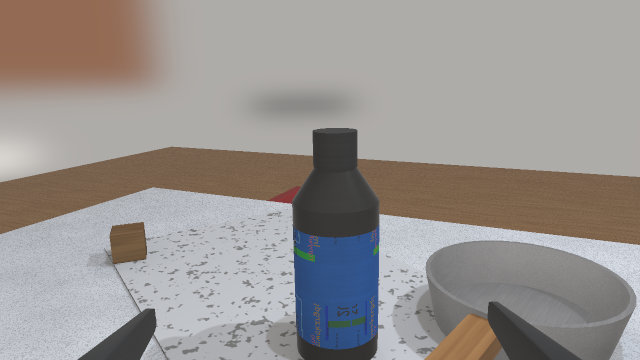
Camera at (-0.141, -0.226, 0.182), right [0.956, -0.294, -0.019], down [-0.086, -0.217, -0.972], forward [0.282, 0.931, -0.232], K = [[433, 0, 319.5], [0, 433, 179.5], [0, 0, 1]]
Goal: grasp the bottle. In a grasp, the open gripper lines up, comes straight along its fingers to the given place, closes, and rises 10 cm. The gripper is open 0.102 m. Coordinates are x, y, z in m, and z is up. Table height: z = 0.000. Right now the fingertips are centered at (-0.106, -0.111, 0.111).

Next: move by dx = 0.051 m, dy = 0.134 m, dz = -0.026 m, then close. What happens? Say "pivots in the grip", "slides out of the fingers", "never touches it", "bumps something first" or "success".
success

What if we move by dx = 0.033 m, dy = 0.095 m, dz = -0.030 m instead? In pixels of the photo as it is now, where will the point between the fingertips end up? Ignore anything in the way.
(328, 265)

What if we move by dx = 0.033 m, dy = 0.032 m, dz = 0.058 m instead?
(378, 110)

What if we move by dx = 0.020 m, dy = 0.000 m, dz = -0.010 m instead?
(379, 330)
